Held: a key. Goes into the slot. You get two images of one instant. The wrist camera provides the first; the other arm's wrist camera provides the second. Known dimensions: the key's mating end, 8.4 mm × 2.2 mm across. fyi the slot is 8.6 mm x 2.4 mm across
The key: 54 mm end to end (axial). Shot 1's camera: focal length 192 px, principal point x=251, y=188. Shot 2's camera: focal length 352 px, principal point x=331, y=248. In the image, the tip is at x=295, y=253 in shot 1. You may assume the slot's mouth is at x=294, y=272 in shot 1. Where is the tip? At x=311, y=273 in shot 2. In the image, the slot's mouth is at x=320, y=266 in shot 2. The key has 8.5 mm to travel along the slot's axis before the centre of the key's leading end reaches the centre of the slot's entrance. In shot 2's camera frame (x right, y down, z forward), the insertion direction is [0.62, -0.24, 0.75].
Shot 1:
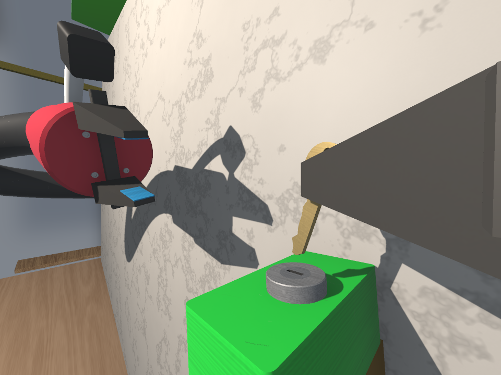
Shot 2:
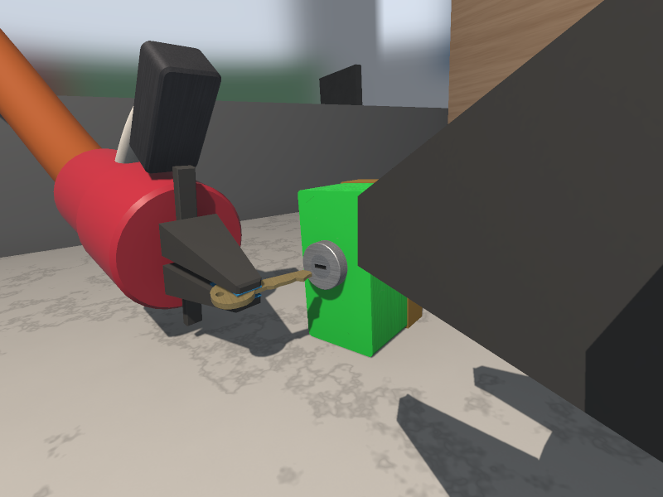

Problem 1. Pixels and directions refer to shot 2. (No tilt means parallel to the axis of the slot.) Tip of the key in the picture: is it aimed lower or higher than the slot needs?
lower
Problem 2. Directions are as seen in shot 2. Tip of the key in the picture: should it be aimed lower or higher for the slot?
higher
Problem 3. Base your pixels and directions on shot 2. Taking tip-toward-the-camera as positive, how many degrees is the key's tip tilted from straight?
21 degrees
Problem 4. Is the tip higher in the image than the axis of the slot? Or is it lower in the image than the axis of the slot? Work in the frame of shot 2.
Lower
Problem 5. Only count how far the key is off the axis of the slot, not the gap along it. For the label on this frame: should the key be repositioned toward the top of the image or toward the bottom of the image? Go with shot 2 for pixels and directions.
Top
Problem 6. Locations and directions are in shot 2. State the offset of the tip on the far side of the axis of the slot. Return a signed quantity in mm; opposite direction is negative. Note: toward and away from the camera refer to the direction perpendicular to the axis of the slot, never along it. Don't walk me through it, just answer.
+1
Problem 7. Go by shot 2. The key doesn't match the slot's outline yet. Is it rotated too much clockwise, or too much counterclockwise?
It's rotated too much clockwise.
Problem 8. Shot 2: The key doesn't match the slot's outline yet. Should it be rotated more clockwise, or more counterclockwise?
It should be rotated more counterclockwise.
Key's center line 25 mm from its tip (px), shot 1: x=311, y=206
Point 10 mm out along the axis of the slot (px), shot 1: x=293, y=251
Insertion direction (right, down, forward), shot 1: [0.05, 1.00, -0.03]
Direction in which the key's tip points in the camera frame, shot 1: [-0.24, 0.94, 0.24]
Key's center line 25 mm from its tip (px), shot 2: x=267, y=284
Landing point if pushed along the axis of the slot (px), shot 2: x=320, y=269
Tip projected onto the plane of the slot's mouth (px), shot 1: x=296, y=271
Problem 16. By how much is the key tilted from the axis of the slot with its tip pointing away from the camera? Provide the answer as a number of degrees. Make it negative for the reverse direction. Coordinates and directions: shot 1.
+12
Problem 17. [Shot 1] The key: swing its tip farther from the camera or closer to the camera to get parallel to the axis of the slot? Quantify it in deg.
12° closer
